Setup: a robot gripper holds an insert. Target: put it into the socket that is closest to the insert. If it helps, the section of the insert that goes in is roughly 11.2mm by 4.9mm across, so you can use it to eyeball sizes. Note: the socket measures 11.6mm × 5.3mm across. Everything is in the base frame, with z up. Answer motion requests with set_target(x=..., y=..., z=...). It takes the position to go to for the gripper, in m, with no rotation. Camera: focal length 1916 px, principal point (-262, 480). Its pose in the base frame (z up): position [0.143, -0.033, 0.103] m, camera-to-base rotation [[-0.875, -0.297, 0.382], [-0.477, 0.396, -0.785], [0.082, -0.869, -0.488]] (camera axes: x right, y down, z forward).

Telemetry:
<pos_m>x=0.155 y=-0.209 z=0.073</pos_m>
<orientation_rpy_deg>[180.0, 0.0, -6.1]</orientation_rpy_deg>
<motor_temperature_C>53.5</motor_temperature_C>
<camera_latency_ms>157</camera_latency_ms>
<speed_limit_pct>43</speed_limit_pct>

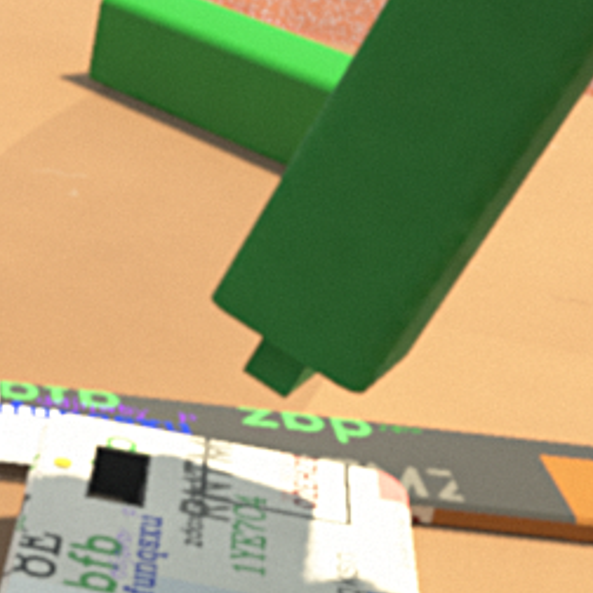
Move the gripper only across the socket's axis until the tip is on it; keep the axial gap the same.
set_target(x=0.168, y=-0.206, z=0.073)

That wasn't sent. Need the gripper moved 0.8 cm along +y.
set_target(x=0.155, y=-0.201, z=0.073)
